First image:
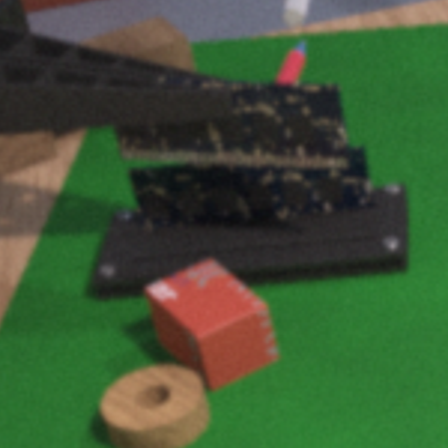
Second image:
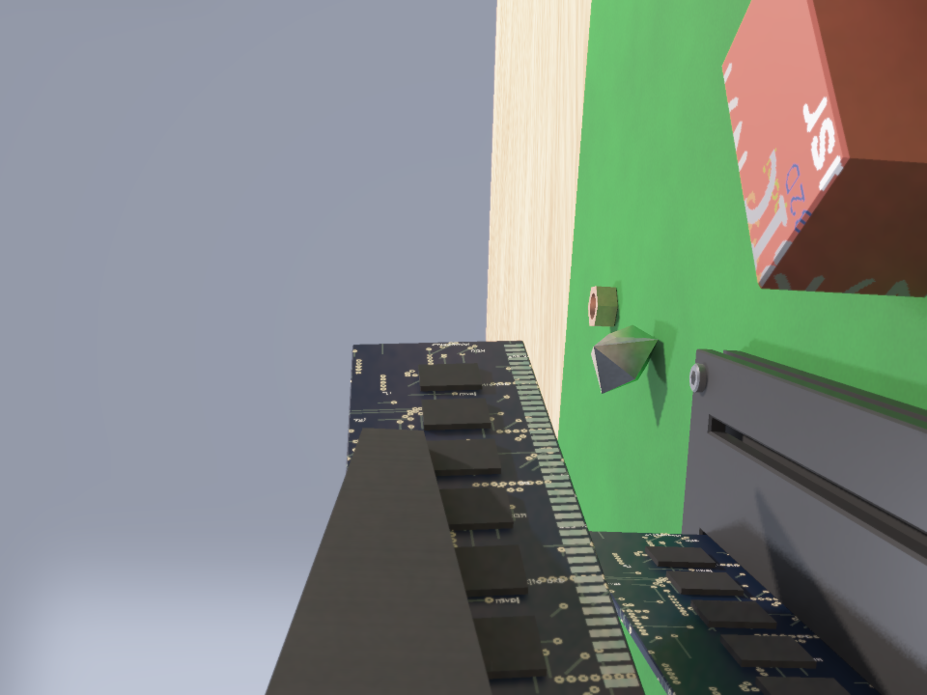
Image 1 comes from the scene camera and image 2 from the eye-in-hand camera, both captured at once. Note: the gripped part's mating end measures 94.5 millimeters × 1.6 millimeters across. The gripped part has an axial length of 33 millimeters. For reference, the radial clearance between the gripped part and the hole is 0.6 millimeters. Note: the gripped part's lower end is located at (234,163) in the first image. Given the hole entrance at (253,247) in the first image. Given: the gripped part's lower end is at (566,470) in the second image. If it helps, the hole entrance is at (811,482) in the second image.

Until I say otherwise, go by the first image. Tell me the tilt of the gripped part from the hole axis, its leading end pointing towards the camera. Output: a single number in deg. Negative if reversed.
4
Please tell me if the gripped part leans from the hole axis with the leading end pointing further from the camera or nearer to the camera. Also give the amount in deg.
4° nearer
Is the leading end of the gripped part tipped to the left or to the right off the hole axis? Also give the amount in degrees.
1° left
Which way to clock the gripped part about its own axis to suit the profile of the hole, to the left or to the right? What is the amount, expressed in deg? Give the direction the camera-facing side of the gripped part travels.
17° right
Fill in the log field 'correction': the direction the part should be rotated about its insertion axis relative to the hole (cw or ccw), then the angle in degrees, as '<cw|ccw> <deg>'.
ccw 17
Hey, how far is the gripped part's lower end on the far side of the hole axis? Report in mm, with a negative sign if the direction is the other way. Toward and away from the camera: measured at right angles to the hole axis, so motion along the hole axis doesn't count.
-0.5
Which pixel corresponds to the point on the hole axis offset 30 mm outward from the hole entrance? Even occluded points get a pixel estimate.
(238,180)
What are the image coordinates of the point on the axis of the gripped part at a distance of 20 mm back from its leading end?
(224,113)
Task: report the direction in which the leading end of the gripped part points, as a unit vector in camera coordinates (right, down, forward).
[0.09, 0.80, 0.59]
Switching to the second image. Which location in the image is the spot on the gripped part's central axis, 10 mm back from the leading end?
(499,472)
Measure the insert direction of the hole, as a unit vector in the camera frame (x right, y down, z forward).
[1.00, 0.05, 0.08]
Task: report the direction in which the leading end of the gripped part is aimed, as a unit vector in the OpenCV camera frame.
[1.00, -0.02, 0.08]
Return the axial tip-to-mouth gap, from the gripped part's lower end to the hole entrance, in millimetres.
37.6
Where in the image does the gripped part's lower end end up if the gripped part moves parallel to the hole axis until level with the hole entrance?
(811,479)
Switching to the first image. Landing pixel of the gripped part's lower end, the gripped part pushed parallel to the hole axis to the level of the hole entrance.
(254,247)
